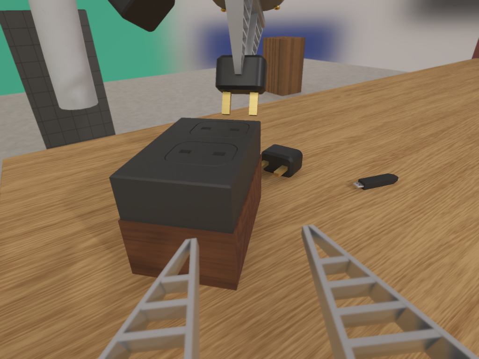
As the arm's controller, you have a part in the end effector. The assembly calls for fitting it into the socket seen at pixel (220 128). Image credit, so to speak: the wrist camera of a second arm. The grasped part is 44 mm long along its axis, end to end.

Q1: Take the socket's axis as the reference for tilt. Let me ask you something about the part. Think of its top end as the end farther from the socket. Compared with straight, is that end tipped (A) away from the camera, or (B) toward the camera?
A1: A
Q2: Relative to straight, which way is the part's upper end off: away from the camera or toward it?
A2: Its upper end is off away from the camera.
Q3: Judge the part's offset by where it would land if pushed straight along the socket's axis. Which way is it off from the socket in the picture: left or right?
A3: Right
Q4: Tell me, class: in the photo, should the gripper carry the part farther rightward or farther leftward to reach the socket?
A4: It should carry it farther leftward.
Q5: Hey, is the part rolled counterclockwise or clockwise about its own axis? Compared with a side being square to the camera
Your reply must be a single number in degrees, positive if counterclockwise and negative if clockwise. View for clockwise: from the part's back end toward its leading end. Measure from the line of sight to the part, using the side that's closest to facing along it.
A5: -12
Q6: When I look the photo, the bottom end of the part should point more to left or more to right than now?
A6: right
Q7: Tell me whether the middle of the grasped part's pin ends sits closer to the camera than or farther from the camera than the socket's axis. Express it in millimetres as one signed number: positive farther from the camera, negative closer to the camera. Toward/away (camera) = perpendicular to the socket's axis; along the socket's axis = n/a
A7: 17.3
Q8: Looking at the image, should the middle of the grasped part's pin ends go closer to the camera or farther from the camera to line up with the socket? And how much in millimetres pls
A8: Closer, 17.3 mm
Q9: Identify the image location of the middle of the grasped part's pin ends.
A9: (239, 115)
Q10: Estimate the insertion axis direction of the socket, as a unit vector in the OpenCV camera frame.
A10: [0.03, 0.87, 0.48]
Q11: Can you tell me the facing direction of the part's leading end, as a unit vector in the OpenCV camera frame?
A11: [-0.05, 0.99, 0.10]
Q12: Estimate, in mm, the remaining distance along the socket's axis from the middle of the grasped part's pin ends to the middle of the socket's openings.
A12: 4.6 mm
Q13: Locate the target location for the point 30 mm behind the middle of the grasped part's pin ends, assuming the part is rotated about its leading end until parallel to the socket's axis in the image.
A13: (238, 76)
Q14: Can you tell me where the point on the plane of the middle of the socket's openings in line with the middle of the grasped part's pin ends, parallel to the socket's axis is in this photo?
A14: (239, 120)
